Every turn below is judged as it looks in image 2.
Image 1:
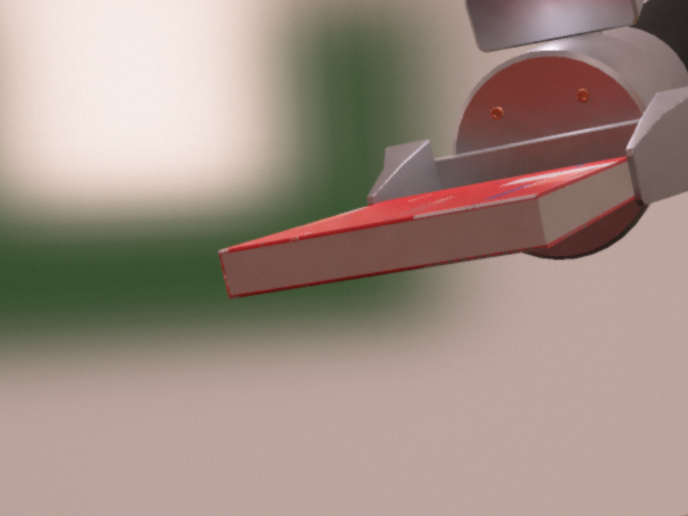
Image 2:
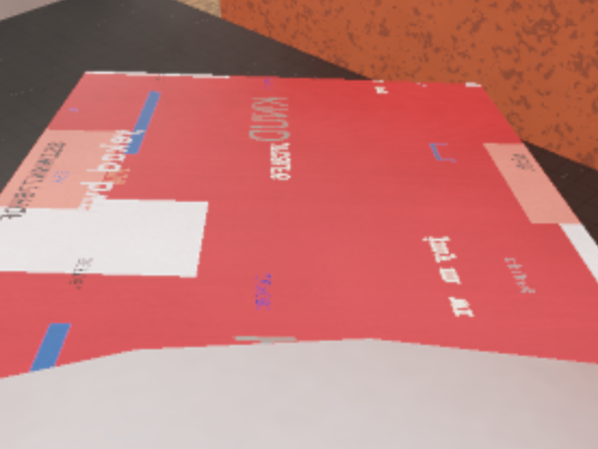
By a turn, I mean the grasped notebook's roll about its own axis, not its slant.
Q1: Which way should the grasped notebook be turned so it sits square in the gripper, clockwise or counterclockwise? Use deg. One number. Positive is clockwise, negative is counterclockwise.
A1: 0
